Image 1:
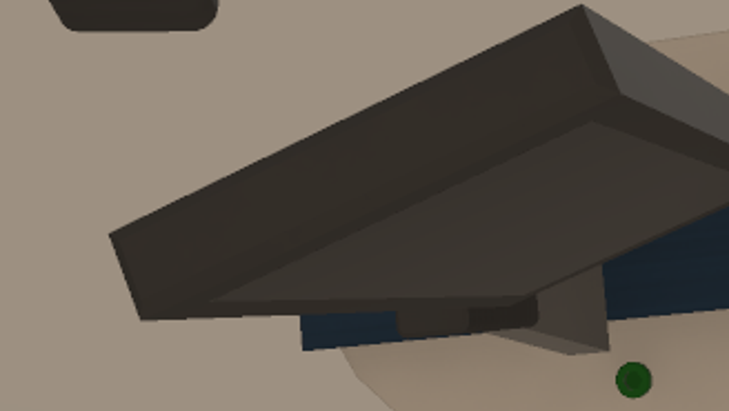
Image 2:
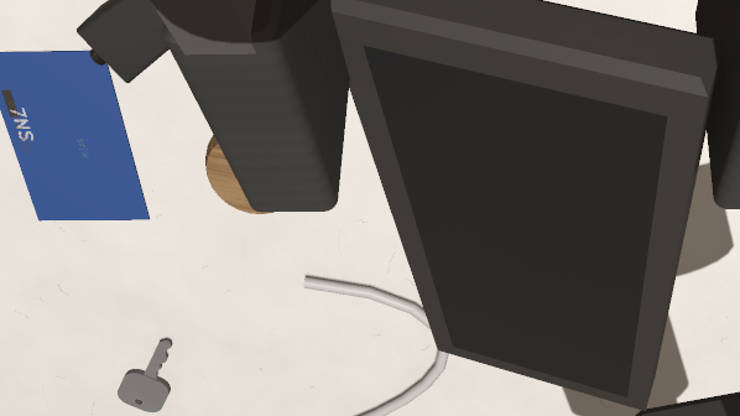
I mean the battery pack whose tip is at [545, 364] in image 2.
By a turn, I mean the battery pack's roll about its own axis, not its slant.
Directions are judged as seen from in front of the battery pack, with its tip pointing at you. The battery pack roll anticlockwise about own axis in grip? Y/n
Yes

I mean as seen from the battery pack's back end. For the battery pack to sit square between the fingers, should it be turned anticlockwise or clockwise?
Anticlockwise

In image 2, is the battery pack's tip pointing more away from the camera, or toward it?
Away
